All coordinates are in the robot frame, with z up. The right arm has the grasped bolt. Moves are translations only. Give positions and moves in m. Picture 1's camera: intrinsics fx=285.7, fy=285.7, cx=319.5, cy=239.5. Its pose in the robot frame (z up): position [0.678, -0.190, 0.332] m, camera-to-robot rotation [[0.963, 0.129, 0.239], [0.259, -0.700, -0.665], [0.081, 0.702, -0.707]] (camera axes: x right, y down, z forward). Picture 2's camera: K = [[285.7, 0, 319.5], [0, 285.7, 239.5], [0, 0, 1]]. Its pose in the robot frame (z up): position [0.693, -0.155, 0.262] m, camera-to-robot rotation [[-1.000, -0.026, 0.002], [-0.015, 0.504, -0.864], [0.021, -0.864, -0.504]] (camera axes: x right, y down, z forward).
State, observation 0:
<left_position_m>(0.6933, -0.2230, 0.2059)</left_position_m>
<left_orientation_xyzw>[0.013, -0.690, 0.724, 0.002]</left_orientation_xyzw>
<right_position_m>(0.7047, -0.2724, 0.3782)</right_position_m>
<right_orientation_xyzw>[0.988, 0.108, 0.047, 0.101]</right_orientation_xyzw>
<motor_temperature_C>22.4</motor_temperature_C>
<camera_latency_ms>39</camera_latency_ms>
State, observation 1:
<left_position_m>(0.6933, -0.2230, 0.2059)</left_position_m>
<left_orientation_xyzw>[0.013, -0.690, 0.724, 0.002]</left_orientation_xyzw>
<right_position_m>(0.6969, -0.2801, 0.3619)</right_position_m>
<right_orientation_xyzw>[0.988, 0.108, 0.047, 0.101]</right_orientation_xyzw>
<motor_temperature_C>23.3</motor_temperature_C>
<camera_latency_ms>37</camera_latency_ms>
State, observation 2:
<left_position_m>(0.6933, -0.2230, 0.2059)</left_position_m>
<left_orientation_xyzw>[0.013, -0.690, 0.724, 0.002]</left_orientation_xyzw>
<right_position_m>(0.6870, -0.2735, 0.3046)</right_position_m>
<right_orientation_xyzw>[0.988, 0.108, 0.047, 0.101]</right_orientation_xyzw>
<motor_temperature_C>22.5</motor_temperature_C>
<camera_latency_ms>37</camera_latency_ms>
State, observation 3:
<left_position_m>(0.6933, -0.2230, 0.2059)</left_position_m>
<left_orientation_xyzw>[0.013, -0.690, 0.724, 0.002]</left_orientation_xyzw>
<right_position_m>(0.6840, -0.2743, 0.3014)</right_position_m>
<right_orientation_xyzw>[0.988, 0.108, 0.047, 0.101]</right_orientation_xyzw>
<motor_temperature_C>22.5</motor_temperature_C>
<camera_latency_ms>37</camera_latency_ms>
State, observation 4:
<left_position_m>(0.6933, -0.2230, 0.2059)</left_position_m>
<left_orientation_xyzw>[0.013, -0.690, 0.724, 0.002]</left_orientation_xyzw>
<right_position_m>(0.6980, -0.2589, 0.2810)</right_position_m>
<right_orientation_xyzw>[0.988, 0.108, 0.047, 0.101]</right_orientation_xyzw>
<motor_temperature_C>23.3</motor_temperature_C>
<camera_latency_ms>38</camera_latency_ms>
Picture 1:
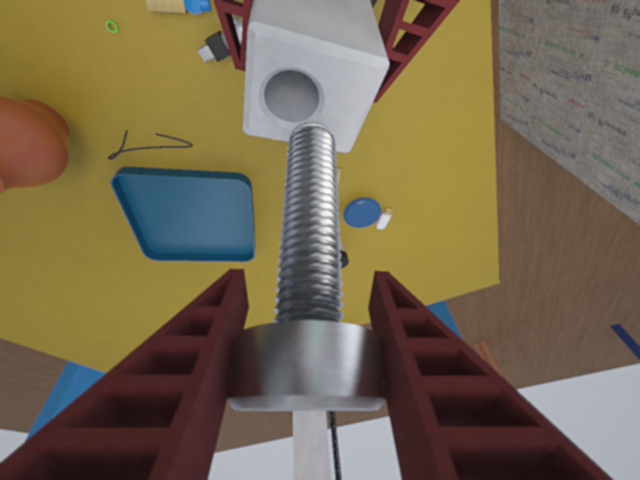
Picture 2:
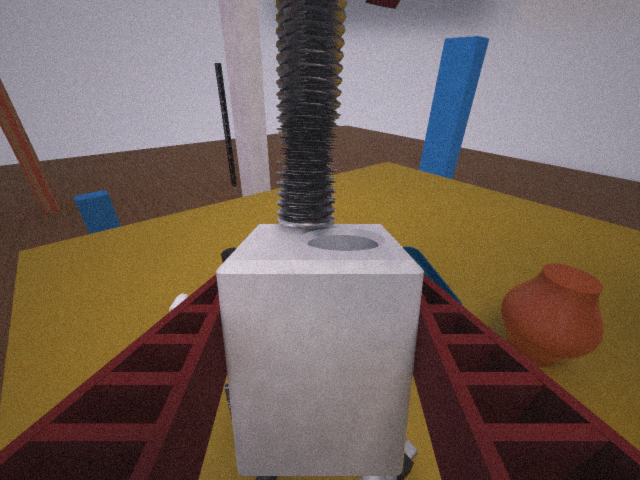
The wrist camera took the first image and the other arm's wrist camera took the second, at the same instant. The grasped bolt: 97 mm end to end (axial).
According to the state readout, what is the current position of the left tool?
(0.6933, -0.2230, 0.2059)
